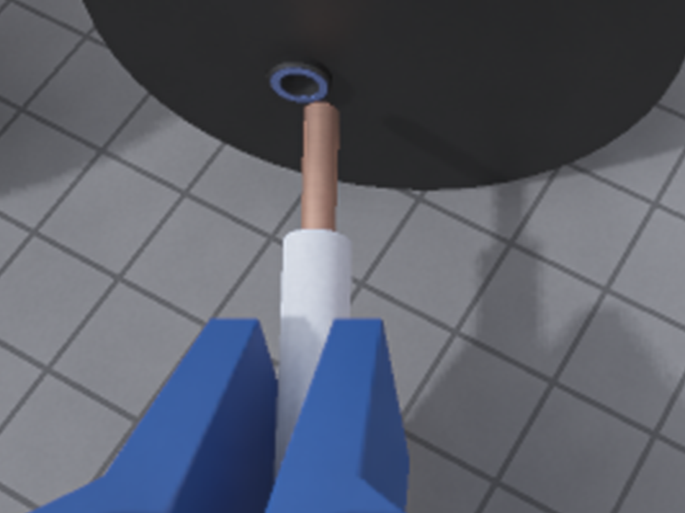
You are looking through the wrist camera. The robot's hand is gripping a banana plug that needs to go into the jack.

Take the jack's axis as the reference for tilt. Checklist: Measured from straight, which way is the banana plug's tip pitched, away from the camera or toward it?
The tip is pitched 3° toward the camera.
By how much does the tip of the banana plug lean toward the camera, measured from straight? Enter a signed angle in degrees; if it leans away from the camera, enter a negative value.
3°
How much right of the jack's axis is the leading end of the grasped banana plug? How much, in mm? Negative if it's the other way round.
3
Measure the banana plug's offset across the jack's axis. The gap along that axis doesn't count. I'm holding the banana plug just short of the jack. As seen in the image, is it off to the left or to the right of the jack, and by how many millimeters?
To the right, 3 mm
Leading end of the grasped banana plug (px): (322, 107)
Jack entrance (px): (299, 85)
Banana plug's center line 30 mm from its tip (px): (315, 340)
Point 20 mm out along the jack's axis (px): (291, 230)
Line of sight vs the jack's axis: 54°
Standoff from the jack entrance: 3 mm
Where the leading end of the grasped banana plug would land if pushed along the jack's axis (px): (322, 90)
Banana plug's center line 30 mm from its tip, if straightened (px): (311, 335)
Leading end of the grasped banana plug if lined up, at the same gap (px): (298, 103)
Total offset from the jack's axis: 3 mm
